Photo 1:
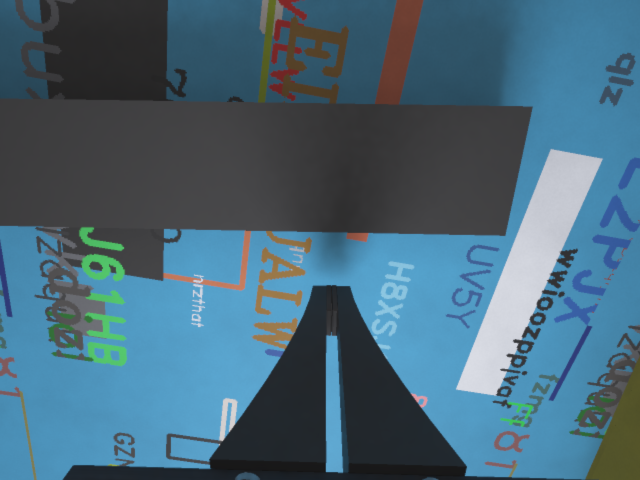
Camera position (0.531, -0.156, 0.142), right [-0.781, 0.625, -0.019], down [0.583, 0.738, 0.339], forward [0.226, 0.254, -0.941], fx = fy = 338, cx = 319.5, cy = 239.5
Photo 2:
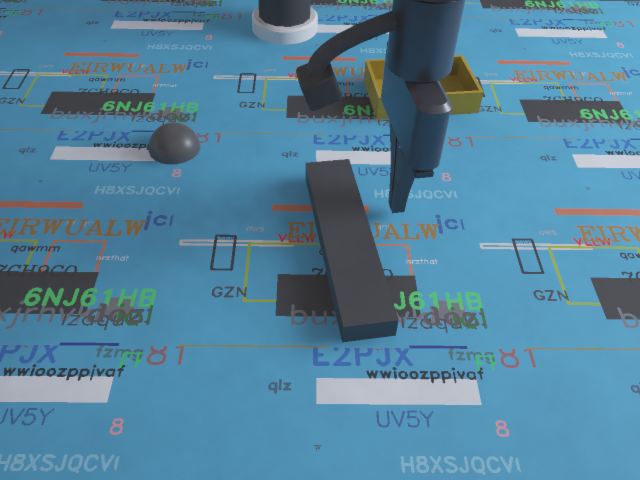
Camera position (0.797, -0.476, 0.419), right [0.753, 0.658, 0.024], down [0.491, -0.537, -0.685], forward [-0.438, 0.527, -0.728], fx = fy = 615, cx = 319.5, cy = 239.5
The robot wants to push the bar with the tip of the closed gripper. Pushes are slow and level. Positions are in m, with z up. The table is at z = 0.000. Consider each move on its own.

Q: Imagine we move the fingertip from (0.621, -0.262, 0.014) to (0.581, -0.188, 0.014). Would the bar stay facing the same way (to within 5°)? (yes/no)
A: no

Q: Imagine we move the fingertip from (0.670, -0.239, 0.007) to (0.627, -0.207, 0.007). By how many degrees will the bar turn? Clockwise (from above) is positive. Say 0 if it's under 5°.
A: 0

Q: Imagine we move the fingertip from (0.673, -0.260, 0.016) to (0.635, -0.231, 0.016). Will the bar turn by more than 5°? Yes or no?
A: No

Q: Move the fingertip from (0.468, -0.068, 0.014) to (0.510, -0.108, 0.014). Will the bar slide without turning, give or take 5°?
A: Yes

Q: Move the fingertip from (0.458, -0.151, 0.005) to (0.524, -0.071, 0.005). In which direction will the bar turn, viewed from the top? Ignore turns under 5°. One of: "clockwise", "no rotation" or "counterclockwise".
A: clockwise

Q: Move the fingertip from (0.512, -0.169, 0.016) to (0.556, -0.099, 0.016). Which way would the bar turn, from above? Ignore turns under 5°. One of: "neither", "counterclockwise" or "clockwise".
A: clockwise

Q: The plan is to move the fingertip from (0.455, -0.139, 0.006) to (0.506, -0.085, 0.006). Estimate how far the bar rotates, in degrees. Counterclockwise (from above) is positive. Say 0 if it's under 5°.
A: -20

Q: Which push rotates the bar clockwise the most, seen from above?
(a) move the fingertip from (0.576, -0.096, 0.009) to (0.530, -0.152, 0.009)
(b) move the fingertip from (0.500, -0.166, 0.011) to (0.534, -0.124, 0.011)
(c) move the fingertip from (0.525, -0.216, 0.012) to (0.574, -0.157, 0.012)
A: (b)
